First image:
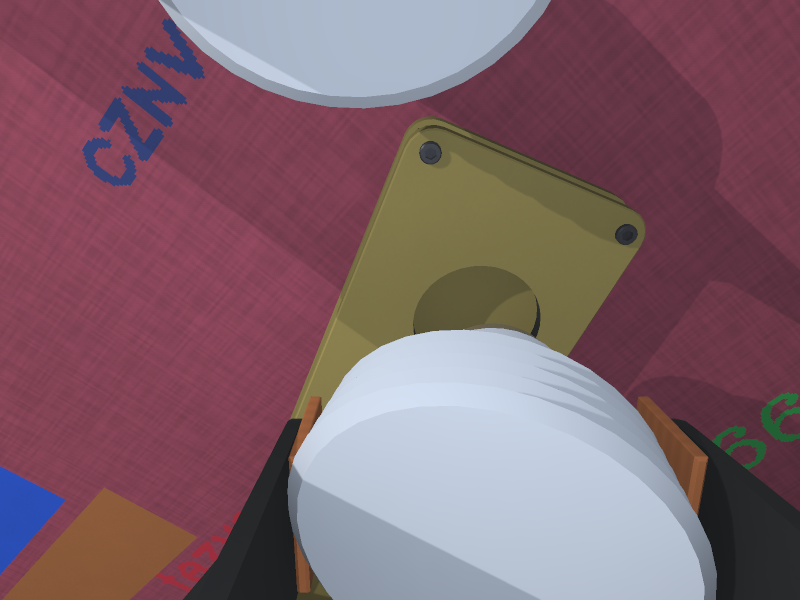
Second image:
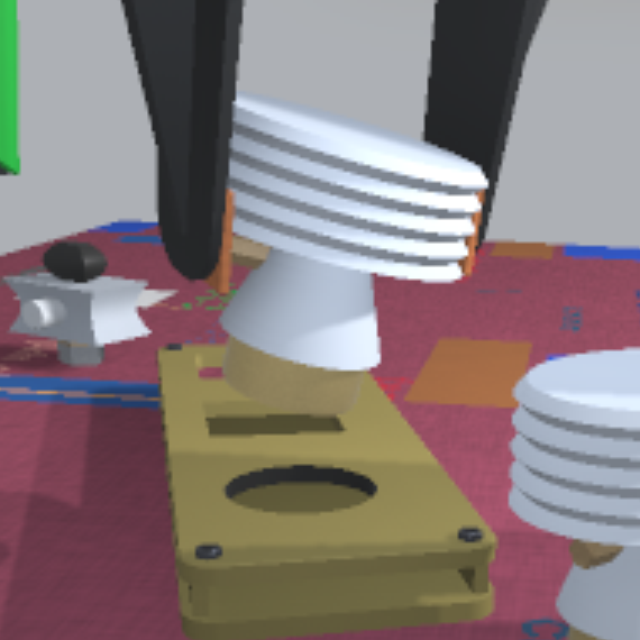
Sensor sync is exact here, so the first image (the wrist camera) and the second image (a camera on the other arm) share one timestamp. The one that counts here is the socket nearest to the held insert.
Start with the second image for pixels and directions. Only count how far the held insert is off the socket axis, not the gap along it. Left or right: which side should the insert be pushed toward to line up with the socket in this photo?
right

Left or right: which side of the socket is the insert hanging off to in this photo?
left

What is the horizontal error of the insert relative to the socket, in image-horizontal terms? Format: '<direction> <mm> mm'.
left 2 mm

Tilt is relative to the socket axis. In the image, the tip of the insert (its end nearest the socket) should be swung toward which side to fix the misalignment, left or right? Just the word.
right

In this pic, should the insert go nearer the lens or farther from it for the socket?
Nearer

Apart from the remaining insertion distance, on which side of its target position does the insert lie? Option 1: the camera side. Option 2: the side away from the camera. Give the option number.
2

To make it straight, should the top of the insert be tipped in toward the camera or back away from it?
It should be tipped 5 degrees back away from the camera.

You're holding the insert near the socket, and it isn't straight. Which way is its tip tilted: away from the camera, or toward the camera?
away
